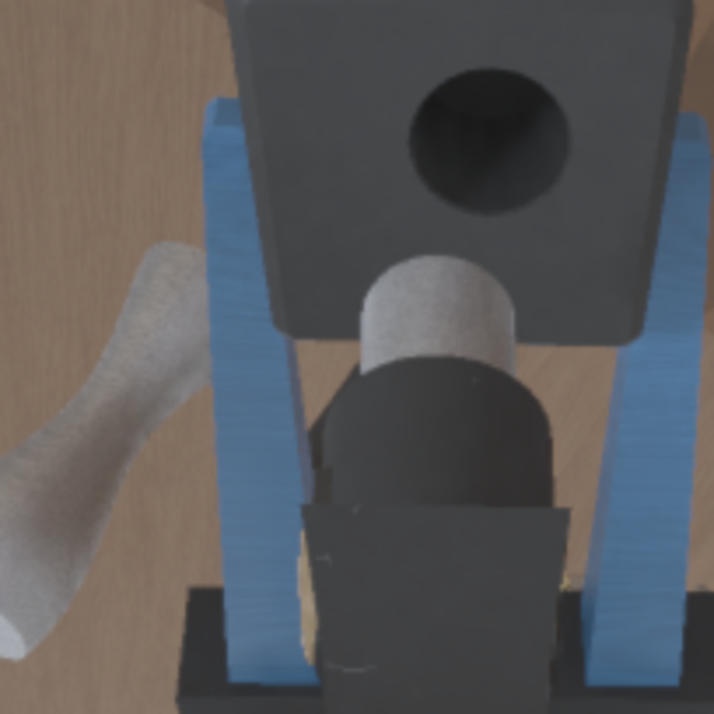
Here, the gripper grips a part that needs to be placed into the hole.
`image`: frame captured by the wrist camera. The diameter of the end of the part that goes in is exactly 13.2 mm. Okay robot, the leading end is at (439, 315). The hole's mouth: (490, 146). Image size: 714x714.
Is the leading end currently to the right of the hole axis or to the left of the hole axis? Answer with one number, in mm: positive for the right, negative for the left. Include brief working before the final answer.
Leading end at (439, 315), hole at (490, 146)
Gap along the axis ≈ 22.6 mm
Pushed straight in, it lands at (439, 141)
Its miss has a component of 51.4 px to the left
Scale that way ≈ 10.61 px/mm
Offset = 51.4 / 10.61 = 4.8 mm
Final answer: -4.8

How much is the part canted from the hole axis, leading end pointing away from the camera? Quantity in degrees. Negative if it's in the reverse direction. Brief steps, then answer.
Leading end at (439, 315)
30 mm back along its center line: (438, 596)
If it were straight, that would be at (438, 596)
The difference has a component of 0.0 px further from the camera
At about 7.9 px/mm, that's 0.0 / 7.9 = 0.0 mm
Its tail end leans asin(0.0 / 30) = 0° that way
Final answer: 0

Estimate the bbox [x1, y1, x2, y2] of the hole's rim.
[412, 71, 569, 213]

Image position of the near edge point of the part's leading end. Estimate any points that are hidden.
(437, 255)

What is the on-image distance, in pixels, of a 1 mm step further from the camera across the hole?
9.6
